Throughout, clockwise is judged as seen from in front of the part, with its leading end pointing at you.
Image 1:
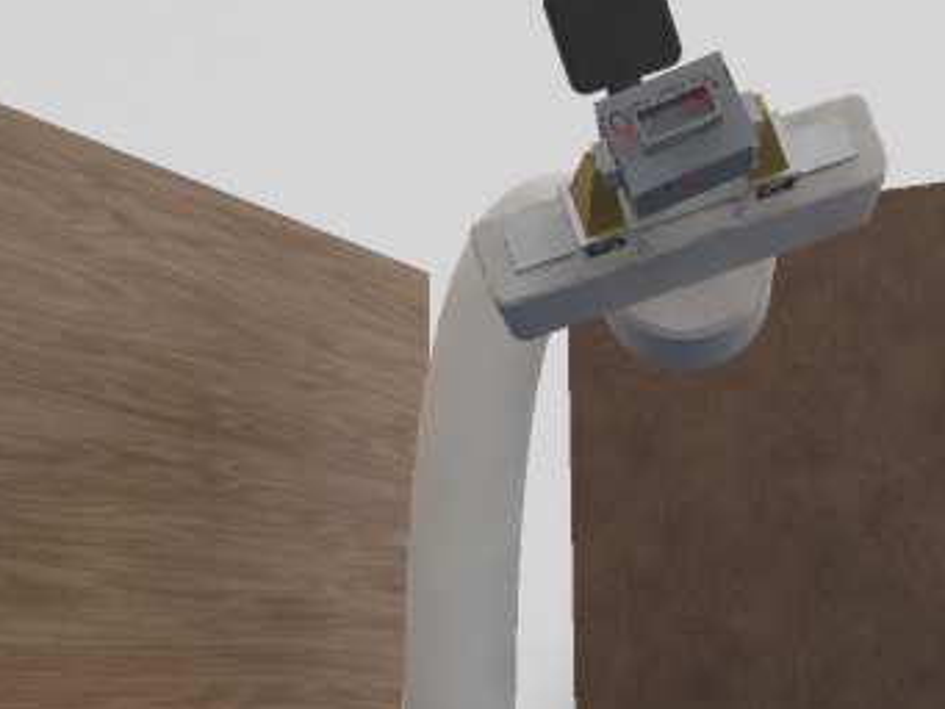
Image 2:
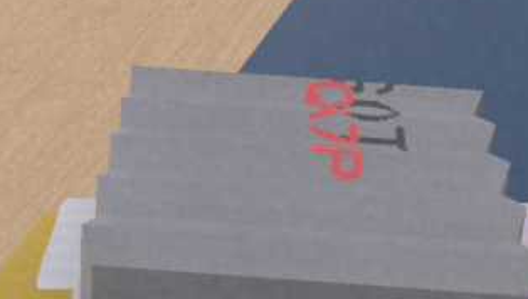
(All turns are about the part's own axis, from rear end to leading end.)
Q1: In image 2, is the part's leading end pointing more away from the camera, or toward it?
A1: away
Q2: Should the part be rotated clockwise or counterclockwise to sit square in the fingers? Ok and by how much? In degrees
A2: 4.2° clockwise
